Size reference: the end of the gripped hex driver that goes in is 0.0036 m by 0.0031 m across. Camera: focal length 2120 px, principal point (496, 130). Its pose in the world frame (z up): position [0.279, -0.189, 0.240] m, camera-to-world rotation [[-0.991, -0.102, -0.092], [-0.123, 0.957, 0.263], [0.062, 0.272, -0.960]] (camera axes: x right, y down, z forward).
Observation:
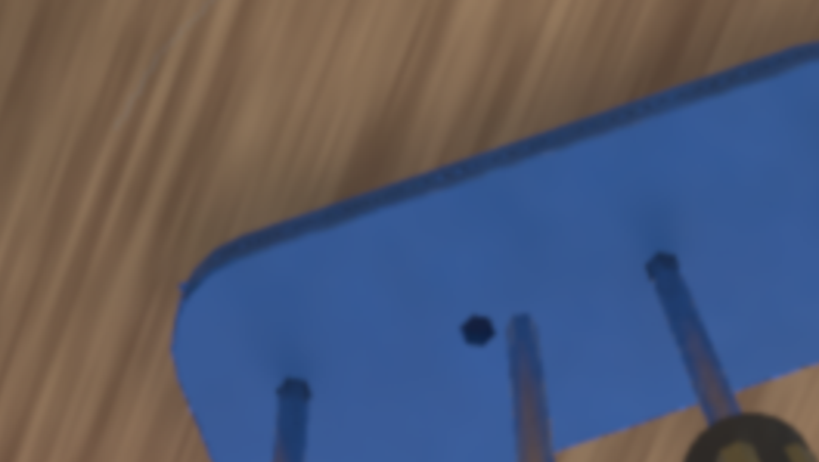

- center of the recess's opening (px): (477, 330)
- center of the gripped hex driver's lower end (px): (521, 326)
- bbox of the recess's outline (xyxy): [460, 314, 495, 346]
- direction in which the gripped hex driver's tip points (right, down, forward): [-0.02, -0.22, 0.97]
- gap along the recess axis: 11 mm
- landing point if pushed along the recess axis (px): (514, 292)
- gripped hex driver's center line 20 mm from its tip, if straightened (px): (535, 397)
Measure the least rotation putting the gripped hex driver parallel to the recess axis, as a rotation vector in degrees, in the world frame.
[-2, -3, 0]
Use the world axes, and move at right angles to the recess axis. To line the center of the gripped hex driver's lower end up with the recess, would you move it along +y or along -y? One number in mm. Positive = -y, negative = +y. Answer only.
-5
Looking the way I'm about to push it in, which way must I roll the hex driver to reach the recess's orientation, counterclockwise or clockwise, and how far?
Clockwise, 14°.
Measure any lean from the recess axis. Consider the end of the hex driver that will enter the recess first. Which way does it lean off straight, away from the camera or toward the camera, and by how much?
Away from the camera, 3°
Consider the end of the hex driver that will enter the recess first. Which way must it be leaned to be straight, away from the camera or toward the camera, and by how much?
Toward the camera, 3°
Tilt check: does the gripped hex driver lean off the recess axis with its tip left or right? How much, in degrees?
2 deg right
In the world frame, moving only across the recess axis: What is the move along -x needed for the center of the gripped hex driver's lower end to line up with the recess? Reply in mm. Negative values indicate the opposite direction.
-4
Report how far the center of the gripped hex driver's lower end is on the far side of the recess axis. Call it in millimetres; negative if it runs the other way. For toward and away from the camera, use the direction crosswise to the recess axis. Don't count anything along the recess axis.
-4
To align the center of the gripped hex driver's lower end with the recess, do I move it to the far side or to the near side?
far side
